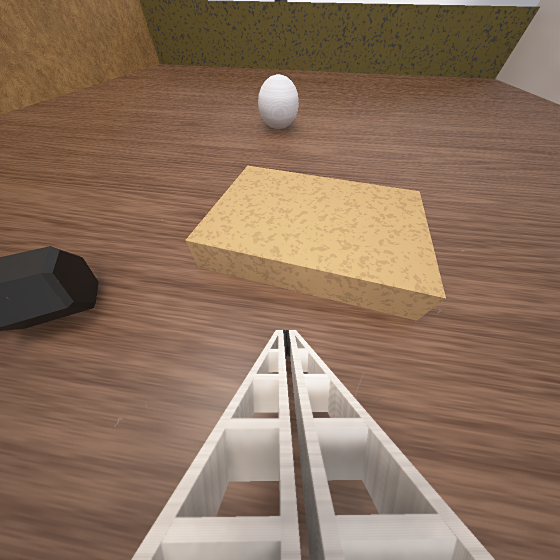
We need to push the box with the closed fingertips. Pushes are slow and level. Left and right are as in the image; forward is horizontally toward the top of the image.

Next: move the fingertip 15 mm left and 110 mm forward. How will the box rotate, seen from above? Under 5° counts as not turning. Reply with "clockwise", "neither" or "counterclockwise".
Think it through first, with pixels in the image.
The push goes from (285, 334) to (266, 215).
In the image, it goes mostly up.
The center of mass is at (315, 227).
The push's line passes left of the center of mass.
Pushing up, left of the center of mass, turns it clockwise.
Answer: clockwise
